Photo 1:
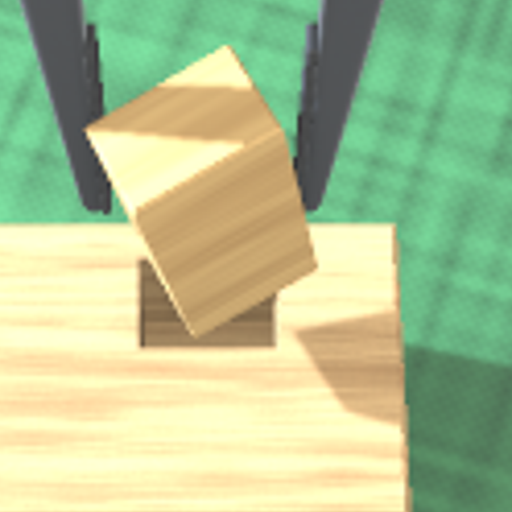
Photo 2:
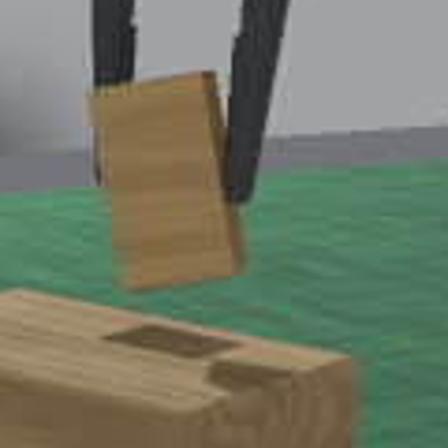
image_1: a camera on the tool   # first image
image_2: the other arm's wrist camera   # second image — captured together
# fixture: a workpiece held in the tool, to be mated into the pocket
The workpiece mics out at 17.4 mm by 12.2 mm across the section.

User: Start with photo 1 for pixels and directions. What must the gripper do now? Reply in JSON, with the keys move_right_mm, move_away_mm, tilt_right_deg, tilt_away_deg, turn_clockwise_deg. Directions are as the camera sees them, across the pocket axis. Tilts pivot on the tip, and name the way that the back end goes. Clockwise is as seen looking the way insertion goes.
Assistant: {"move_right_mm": -3.1, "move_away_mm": 1.0, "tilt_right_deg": 12, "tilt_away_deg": 3, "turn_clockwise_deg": 26}

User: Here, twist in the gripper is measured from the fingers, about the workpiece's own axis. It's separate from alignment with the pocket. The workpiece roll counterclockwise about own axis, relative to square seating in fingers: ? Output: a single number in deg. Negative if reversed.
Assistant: 27

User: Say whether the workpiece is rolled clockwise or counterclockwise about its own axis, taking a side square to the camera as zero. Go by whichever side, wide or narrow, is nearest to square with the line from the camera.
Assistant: Counterclockwise
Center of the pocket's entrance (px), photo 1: (209, 302)
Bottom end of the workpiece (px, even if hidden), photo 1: (234, 267)
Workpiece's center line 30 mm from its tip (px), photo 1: (181, 129)
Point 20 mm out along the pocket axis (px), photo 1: (210, 216)
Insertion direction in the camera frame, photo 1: [0.00, 0.30, 0.95]
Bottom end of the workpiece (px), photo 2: (185, 279)
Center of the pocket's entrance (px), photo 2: (171, 341)
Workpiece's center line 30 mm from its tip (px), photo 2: (152, 82)
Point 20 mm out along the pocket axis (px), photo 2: (175, 212)
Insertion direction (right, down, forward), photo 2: [-0.02, 0.99, 0.14]
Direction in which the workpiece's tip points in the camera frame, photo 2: [0.17, 0.98, 0.05]
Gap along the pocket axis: 10.3 mm
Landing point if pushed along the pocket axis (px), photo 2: (183, 346)
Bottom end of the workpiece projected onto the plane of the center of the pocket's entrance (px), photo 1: (232, 309)
